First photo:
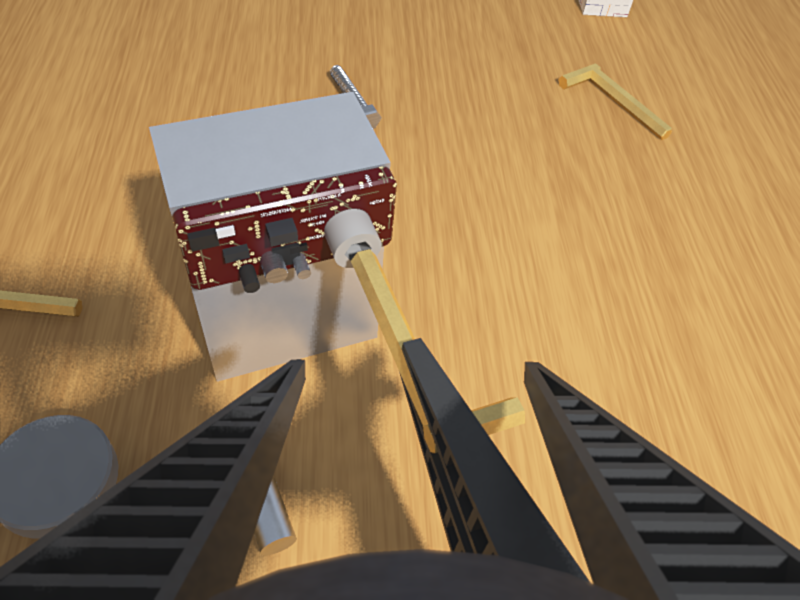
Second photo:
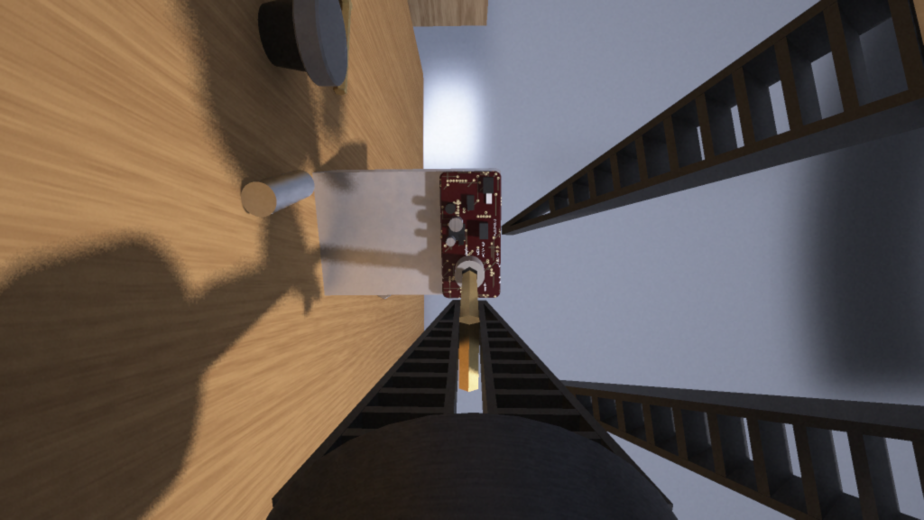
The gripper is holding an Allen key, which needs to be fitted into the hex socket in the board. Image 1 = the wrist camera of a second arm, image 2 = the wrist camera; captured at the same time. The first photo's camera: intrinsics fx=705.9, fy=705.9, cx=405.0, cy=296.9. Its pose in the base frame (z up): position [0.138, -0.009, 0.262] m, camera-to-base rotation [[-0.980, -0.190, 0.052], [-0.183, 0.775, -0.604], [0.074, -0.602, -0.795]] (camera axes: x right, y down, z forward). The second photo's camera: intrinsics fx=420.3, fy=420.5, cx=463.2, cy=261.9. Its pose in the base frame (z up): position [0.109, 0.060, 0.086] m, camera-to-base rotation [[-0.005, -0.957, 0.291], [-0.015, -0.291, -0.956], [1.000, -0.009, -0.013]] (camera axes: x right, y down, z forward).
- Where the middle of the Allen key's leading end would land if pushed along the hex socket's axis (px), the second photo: (469, 276)
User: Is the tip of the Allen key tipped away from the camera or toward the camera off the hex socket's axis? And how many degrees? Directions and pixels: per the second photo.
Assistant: 0°
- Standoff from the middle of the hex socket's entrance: 2.8 mm
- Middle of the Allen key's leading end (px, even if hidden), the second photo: (469, 278)
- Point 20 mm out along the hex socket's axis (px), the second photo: (469, 286)
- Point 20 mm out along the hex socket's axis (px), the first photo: (378, 297)
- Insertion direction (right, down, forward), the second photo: [0.01, -0.25, 0.97]
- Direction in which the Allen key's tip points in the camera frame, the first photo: [-0.36, -0.76, 0.54]
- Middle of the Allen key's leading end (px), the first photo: (362, 257)
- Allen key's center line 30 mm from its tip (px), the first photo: (395, 329)
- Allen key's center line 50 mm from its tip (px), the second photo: (469, 313)
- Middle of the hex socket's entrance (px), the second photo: (469, 275)
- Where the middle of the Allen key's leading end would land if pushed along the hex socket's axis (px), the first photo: (360, 250)
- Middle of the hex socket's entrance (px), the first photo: (358, 251)
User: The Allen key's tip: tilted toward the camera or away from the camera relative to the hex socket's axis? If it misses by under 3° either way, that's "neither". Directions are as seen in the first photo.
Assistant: neither
